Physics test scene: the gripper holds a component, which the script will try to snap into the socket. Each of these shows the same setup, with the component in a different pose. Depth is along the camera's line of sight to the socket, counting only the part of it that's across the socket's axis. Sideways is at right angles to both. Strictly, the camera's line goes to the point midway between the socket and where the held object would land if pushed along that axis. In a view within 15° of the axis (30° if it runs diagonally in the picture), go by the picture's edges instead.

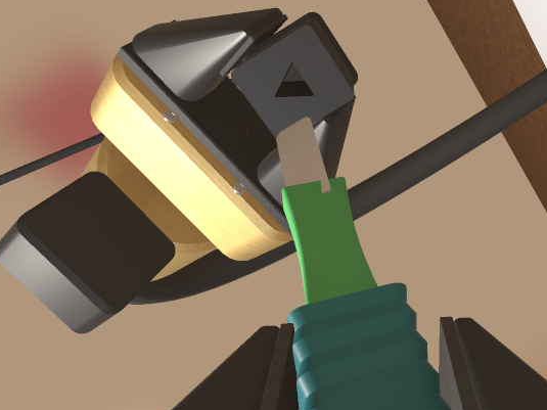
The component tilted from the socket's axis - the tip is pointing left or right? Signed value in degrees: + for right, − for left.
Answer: -21
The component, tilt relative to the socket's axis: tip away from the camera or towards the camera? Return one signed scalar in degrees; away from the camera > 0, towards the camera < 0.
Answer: -17
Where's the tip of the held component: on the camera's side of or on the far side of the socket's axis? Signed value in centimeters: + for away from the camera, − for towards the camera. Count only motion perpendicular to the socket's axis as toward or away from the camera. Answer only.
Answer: 0.3

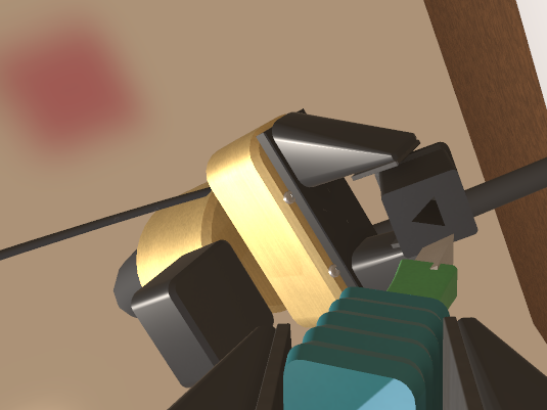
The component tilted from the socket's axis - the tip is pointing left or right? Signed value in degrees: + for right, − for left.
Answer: 16
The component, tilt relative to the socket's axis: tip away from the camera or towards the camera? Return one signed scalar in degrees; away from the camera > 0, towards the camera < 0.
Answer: 16
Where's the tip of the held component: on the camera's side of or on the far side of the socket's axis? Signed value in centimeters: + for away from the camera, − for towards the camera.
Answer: -0.6

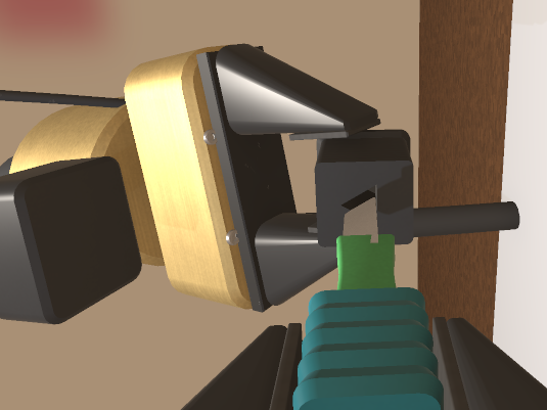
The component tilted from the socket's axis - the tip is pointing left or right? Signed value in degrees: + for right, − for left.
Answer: 0
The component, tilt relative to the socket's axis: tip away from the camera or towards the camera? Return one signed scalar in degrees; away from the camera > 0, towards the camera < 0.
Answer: 0
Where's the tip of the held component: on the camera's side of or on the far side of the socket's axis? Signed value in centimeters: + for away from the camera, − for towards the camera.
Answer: 0.0

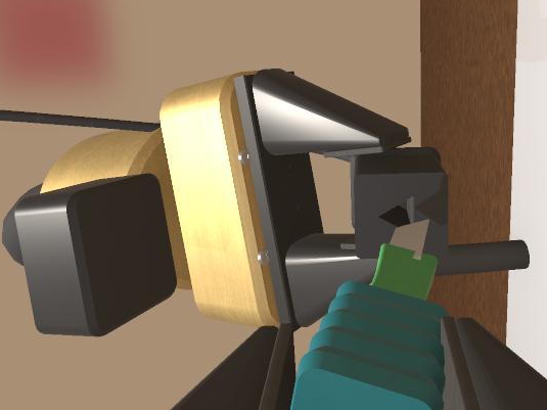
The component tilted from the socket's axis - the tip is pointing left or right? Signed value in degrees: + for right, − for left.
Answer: 12
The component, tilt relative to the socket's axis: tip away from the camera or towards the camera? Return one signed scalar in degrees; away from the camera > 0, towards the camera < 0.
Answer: 3
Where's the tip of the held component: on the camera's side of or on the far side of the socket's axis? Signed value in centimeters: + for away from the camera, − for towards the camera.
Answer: 0.2

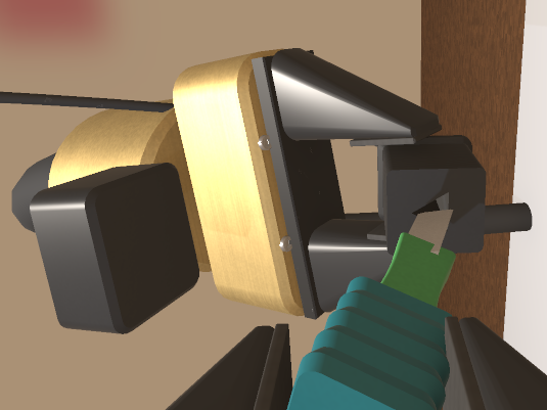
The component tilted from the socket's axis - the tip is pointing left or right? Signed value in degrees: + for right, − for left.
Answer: 17
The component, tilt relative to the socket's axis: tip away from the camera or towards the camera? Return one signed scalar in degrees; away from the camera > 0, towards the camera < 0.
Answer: 8

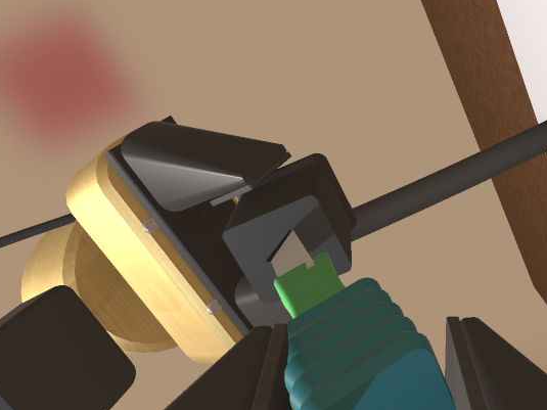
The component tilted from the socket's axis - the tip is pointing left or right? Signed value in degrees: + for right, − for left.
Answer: -15
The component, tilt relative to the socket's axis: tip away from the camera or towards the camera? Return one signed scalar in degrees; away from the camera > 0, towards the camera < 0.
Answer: 16
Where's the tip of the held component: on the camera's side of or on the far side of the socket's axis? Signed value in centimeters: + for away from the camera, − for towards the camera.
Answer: -0.2

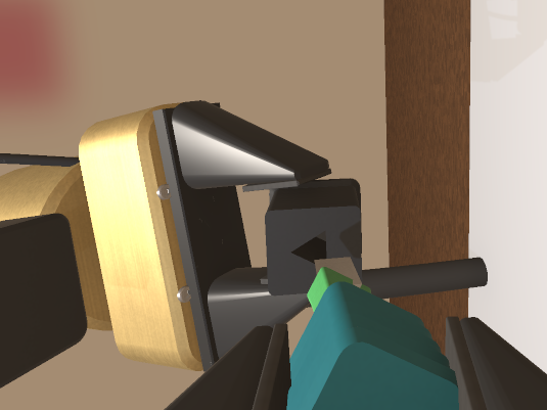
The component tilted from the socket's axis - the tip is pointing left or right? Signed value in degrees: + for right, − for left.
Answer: -4
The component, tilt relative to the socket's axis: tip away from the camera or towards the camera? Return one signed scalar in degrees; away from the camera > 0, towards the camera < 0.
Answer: 8
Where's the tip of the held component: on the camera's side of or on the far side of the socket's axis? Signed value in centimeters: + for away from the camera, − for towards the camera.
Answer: 0.1

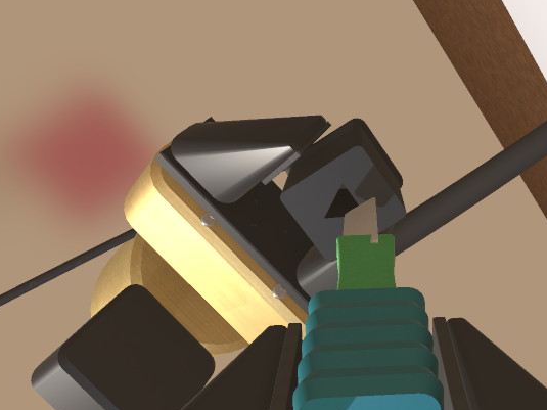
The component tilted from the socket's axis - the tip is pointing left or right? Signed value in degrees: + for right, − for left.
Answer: 1
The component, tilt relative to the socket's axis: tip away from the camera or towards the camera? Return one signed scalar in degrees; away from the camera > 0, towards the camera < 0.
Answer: -1
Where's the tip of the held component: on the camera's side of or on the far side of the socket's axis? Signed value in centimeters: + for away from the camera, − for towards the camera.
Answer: 0.0
